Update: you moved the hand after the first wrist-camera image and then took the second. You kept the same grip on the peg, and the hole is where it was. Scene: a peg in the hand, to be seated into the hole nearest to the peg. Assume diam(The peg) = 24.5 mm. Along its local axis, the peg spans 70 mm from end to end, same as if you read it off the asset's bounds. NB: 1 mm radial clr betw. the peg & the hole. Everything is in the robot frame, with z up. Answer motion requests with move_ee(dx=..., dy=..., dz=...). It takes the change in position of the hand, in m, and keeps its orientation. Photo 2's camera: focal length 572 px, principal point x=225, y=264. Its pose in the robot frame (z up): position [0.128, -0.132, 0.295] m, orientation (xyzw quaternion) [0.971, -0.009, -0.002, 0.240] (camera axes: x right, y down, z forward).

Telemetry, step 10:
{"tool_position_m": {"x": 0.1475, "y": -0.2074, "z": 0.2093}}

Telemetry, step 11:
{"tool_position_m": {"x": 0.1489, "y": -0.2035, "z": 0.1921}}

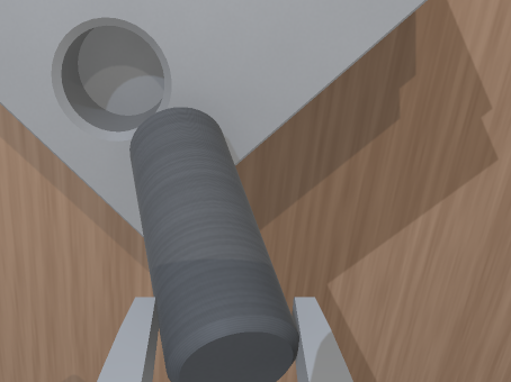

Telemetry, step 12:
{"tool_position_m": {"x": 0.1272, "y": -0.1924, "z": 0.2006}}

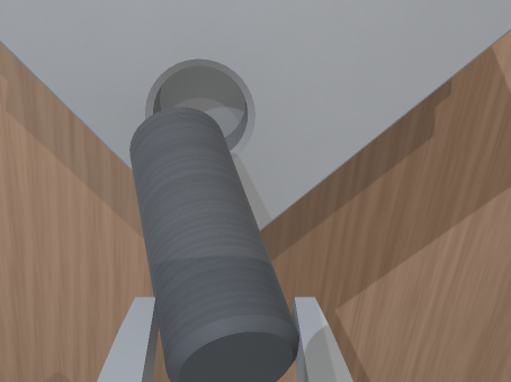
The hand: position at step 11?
{"x": 0.1489, "y": -0.2035, "z": 0.1921}
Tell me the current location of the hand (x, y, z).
{"x": 0.1272, "y": -0.1924, "z": 0.2006}
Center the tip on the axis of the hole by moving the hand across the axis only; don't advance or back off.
move_ee(dx=0.0057, dy=0.0041, dz=0.0000)
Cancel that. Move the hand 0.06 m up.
move_ee(dx=0.0000, dy=0.0000, dz=0.0600)
